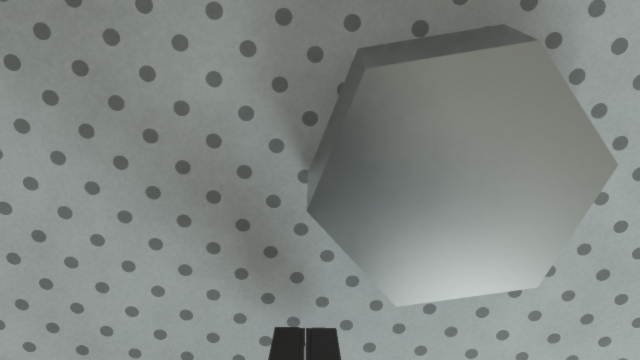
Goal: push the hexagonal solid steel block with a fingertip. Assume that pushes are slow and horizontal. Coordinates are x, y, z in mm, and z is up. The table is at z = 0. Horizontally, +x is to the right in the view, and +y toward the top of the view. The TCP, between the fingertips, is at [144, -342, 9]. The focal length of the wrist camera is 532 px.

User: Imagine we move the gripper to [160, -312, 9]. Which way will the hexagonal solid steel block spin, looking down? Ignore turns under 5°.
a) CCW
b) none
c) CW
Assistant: b
